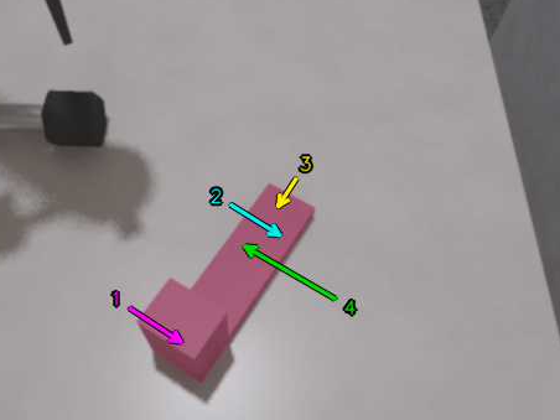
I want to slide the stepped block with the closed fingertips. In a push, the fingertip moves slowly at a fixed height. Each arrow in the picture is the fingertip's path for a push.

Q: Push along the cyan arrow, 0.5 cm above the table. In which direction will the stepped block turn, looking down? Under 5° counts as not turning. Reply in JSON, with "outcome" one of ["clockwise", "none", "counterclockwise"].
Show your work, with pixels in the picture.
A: The push goes from (230, 204) to (279, 234).
In the picture, it goes mostly right.
The center of mass is at (216, 297). Projected to the push's height, it's at (217, 305).
The push's line passes above the center of mass.
Pushing right, above the center of mass, turns it clockwise.
Answer: {"outcome": "clockwise"}
